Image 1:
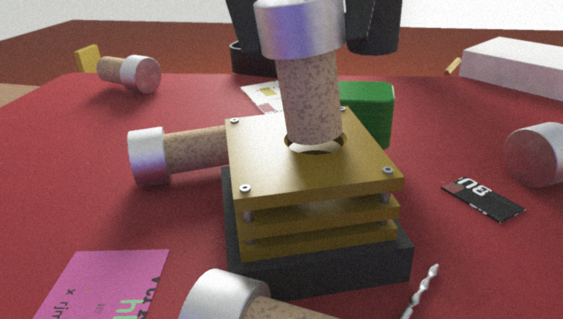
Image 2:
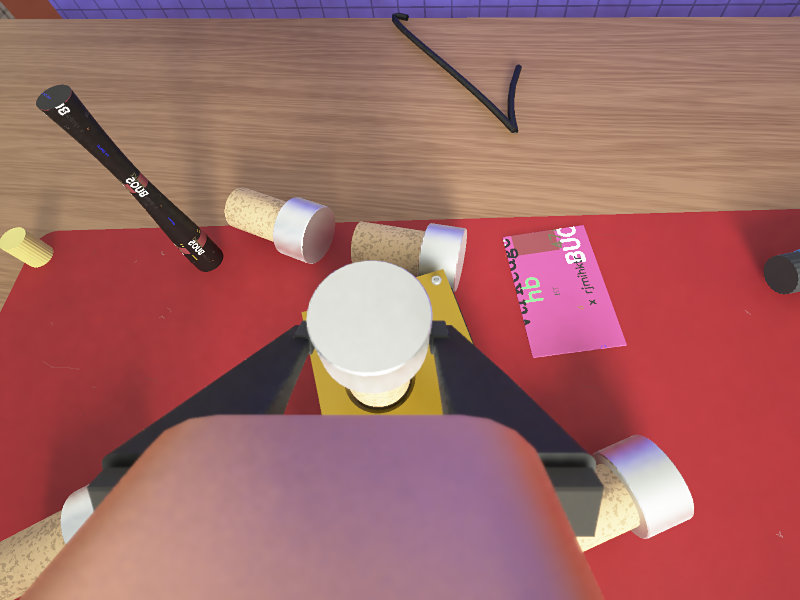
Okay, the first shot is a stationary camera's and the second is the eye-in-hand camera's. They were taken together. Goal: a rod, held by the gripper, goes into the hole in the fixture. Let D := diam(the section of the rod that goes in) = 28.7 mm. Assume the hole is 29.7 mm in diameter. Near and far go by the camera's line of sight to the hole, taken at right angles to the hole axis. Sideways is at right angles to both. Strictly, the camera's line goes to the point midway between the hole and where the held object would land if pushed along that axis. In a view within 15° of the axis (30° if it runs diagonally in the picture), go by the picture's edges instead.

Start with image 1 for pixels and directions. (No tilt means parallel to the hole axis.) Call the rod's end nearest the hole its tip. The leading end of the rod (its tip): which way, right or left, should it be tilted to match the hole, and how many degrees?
Left, 6.5°

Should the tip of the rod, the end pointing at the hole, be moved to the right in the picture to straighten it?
No
